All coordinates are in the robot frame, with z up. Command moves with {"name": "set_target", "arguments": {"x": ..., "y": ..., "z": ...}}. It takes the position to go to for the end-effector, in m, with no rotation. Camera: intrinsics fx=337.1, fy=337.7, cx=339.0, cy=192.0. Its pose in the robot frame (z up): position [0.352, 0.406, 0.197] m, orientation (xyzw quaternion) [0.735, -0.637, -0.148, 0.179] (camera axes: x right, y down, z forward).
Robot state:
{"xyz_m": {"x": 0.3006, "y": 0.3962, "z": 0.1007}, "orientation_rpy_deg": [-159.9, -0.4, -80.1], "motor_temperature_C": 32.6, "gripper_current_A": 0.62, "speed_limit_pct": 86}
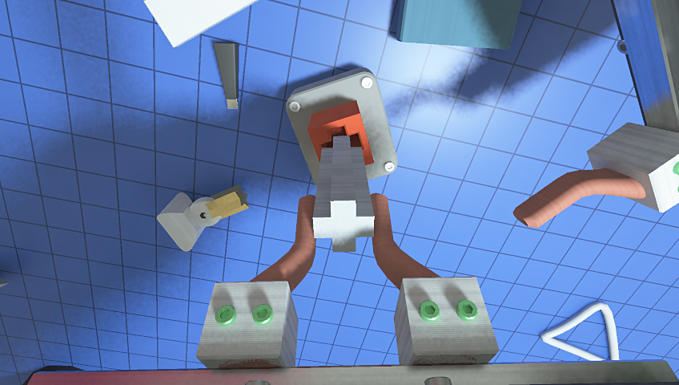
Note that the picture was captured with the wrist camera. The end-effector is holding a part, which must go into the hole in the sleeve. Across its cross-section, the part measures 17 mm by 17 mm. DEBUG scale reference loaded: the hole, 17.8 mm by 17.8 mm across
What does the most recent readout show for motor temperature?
32.6 C

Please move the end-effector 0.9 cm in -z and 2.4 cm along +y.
{"name": "set_target", "arguments": {"x": 0.3006, "y": 0.4202, "z": 0.0917}}
